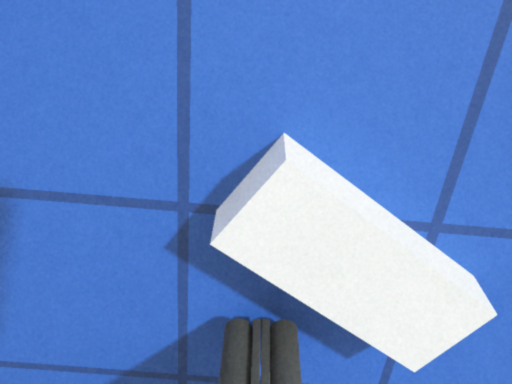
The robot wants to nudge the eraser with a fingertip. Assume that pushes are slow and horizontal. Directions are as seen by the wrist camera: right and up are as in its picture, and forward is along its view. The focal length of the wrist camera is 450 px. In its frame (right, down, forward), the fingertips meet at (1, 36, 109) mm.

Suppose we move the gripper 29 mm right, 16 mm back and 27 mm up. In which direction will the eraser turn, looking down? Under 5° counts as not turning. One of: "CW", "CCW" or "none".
CCW
